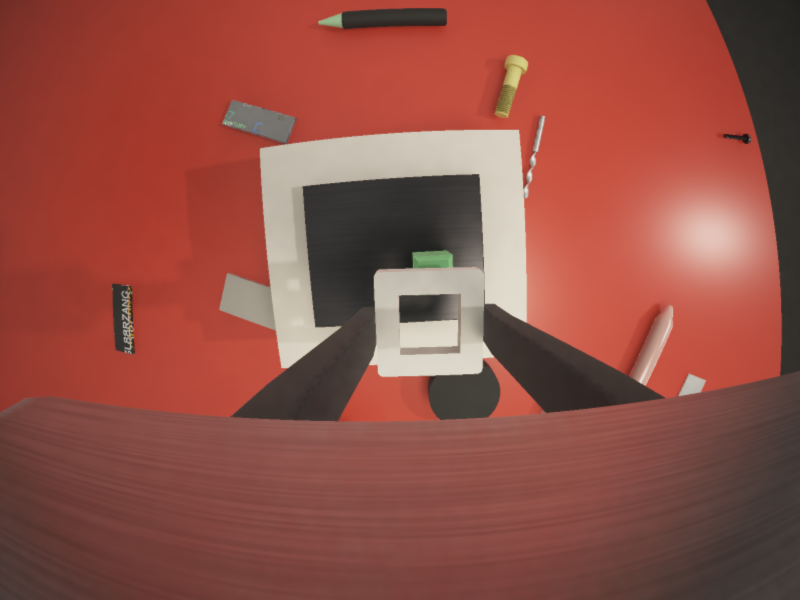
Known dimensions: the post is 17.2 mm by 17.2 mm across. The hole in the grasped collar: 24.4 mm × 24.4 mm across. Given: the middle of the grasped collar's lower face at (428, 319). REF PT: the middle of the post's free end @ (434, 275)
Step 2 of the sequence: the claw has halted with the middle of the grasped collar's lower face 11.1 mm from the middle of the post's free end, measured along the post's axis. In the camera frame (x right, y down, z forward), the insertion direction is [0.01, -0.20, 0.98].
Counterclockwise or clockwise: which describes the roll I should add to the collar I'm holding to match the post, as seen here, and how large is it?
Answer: Counterclockwise, 2°.
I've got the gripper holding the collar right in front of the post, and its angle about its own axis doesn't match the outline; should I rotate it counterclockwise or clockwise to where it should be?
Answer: Rotate it 2° counterclockwise.
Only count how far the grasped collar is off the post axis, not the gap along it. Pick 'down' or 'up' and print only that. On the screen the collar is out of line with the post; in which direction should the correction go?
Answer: up
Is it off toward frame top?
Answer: No
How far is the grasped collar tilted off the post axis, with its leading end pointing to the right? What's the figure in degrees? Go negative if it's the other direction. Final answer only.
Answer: 0
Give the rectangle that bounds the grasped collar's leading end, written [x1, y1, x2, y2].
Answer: [375, 267, 479, 368]
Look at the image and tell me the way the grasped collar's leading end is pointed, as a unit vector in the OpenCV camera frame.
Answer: [0.01, -0.20, 0.98]
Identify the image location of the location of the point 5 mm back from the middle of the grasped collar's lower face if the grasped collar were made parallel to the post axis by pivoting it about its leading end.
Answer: (429, 322)
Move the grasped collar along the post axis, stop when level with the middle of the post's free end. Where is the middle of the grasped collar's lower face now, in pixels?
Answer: (427, 313)
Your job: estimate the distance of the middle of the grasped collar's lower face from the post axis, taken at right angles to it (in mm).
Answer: 17.0
